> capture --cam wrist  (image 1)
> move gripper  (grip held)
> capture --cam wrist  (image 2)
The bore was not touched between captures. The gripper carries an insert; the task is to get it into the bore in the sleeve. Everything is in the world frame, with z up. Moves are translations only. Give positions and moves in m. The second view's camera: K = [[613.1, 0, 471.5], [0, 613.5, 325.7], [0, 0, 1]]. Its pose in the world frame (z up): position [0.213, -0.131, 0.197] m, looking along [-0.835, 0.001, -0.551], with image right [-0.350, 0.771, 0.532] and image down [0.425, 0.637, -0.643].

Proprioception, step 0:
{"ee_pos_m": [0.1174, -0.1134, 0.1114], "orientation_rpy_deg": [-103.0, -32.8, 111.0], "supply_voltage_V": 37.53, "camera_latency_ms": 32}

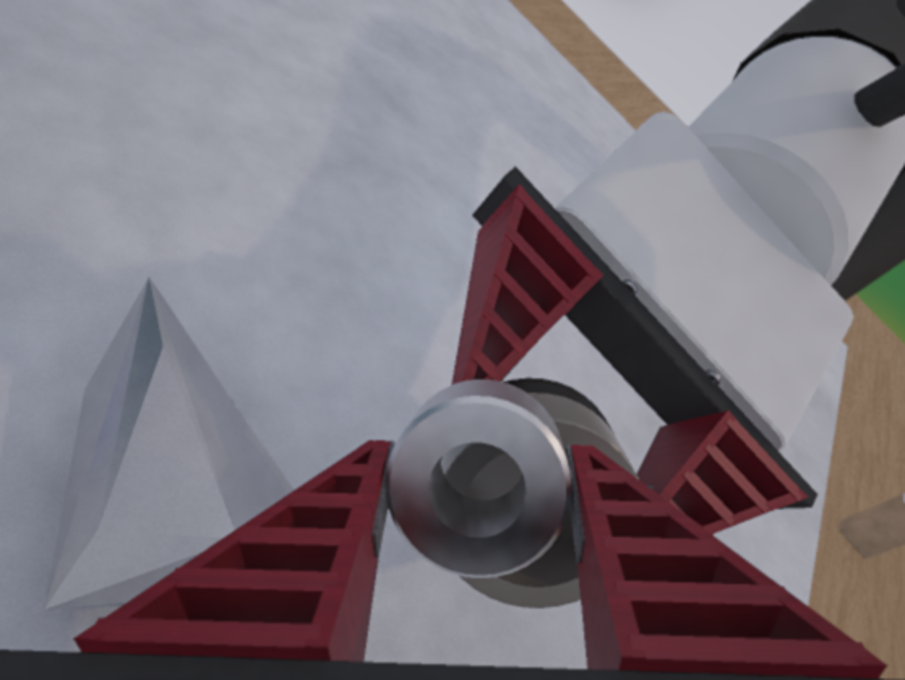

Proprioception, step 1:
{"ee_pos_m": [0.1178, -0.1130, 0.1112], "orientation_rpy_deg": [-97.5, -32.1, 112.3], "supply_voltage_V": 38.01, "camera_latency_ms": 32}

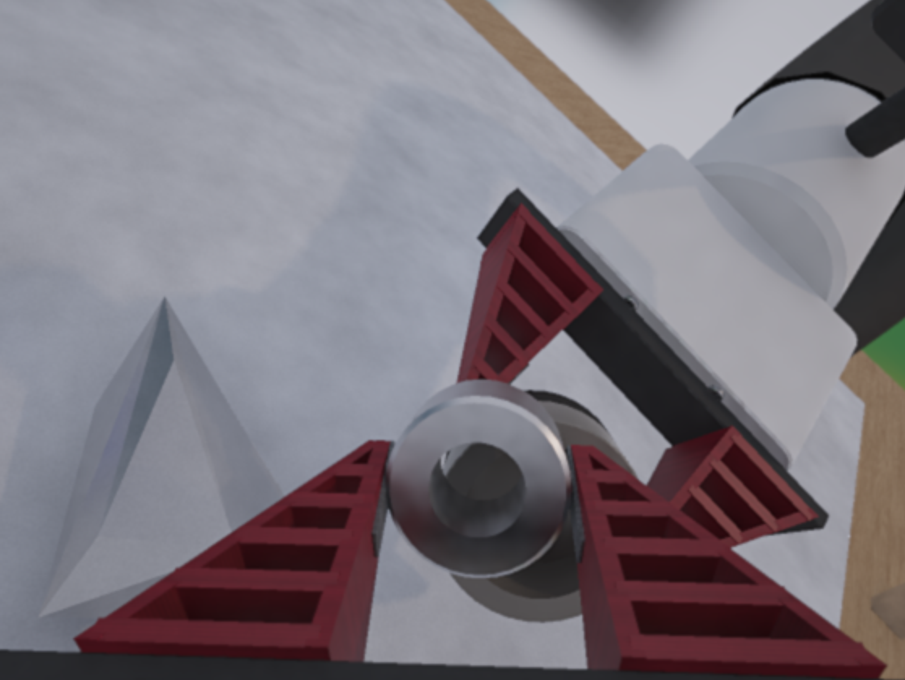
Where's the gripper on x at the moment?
0.1178

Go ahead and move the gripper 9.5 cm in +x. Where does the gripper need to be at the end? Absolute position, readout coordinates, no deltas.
[0.2128, -0.1130, 0.1112]

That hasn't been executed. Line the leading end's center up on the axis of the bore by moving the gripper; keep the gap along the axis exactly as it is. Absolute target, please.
[0.1186, -0.0929, 0.1071]

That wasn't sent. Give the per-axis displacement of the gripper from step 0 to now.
[0.0004, 0.0004, -0.0002]

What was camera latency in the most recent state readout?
32 ms
